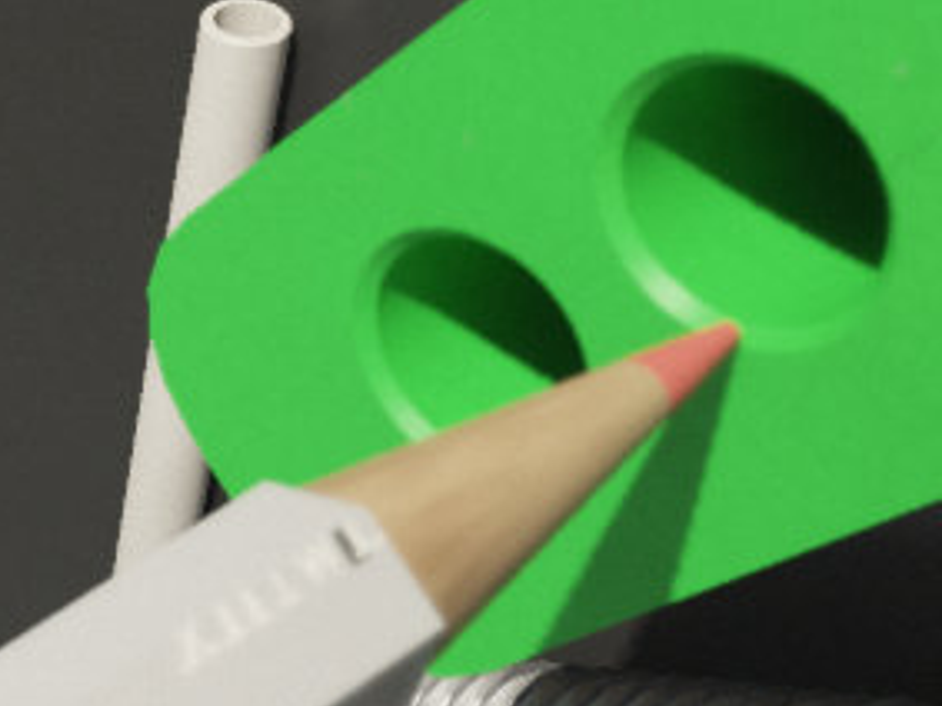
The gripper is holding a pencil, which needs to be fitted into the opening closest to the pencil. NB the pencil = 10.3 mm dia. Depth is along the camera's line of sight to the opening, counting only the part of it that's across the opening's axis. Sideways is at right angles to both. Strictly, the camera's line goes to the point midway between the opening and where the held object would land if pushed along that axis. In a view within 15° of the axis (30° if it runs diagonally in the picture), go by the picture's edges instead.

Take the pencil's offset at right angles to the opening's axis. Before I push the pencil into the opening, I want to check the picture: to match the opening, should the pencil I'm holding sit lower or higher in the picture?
higher
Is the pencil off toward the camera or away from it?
away
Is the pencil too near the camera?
No
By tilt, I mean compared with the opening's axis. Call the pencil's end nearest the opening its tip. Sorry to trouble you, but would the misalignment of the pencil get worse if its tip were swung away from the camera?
No
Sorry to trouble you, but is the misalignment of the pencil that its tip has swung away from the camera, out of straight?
No
